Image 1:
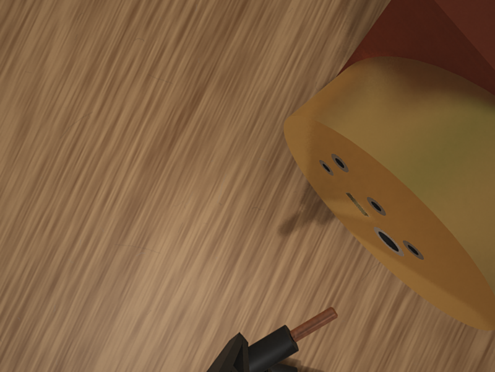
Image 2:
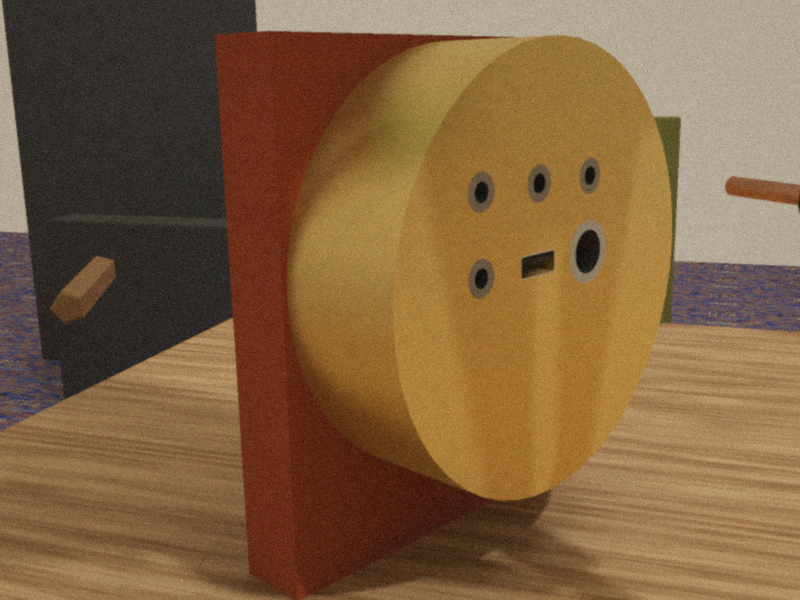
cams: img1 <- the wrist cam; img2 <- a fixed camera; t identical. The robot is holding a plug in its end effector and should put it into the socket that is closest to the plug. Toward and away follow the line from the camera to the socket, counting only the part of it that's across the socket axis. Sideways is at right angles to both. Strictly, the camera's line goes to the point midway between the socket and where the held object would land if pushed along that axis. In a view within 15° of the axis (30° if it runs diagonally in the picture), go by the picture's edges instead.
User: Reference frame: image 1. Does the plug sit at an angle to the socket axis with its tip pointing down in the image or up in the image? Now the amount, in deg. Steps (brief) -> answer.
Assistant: Tip at (335, 311)
30 mm back along its center line: (262, 354)
If it were straight, that would be at (269, 366)
The difference has a component of 13.3 px up in the image
At about 3.21 px/mm, that's 13.3 / 3.21 = 4.1 mm
Its rear end leans asin(4.1 / 30) = 8° that way, so its tip points down in the image
Answer: Down, 8°
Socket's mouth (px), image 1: (413, 249)
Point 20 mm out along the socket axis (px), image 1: (369, 286)
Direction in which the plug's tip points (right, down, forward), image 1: [0.84, -0.53, -0.05]
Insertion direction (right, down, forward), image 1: [0.77, -0.64, 0.00]
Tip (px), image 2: (728, 185)
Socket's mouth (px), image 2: (589, 175)
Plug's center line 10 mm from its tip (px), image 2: (773, 191)
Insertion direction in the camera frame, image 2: [-0.71, -0.15, 0.69]
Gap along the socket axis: 34.5 mm
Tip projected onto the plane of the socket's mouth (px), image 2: (587, 175)
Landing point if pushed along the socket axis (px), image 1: (411, 247)
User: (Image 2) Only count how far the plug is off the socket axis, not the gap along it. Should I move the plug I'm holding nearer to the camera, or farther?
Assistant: I should move it farther.
